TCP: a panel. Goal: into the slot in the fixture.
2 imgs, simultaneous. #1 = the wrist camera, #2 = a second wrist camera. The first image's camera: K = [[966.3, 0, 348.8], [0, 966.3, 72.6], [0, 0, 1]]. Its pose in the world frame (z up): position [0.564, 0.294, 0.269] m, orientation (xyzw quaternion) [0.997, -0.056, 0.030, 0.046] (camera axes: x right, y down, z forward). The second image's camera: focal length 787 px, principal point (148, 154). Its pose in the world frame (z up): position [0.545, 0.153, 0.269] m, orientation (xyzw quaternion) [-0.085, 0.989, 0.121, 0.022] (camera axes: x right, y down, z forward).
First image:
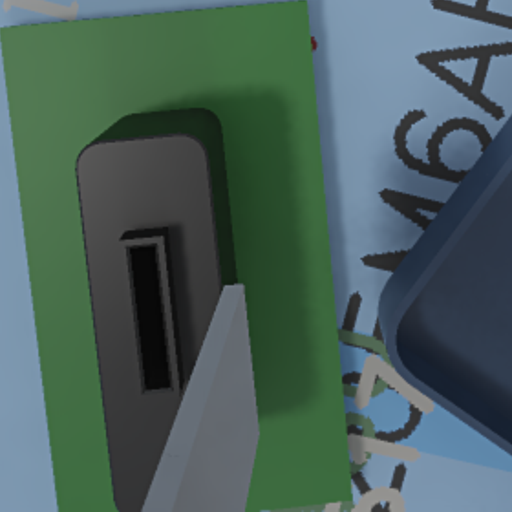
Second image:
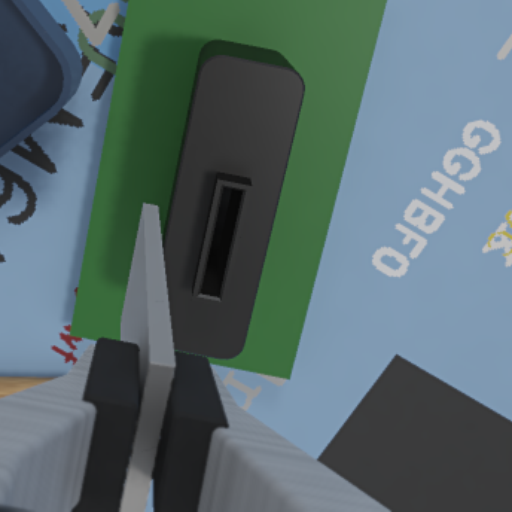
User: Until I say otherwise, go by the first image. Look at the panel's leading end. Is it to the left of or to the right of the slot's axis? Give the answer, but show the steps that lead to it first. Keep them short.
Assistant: Tip at (242, 359), slot at (149, 319)
Gap along the axis ≈ 26.7 mm
Pushed straight in, it lands at (247, 312)
Its miss has a component of 93.0 px to the right
Scale that way ≈ 4.66 px/mm
Offset = 93.0 / 4.66 = 20.0 mm
Final answer: Right
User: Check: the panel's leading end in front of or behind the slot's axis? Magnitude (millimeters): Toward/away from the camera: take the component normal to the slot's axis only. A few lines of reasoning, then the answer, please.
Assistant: The first image: tip at (242, 359), slot at (149, 319)
The second image: tip at (139, 262), slot at (221, 244)
Let g be the gap along the axis, d the offset away from the first image's camera, and s the offset to the right in the first image
s ≈ 20.0 mm
In the first image it looks 1.0 mm out along the axis: 0.35 g + 0.93 d - 0.12 s = 1.0
In the second image it looks 3.3 mm out along the axis: 0.35 g - 0.76 d - 0.55 s = 3.3
Solving: g = 26.9 mm, d = -6.4 mm
Final answer: In front, 6.4 mm
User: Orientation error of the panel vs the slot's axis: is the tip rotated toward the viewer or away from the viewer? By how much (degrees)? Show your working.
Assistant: If it were straight, the panel would be seen about 22° from end-on
It's seen about 26° from end-on
Its rear end leans 26 - 22 = 4° away from the viewer, so its tip points toward the viewer
Final answer: Toward, 4 deg
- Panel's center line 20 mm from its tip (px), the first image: (228, 412)
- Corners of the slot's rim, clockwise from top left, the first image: (129, 249), (154, 246), (170, 389), (145, 391)
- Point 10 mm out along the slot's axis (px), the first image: (142, 336)
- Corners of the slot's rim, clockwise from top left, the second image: (223, 187), (243, 191), (219, 298), (200, 294)
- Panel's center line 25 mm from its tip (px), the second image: (139, 303)
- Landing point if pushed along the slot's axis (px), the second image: (146, 226)
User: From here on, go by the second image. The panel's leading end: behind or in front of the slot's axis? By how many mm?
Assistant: In front, 3.5 mm
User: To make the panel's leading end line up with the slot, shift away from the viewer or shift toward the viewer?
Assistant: Away
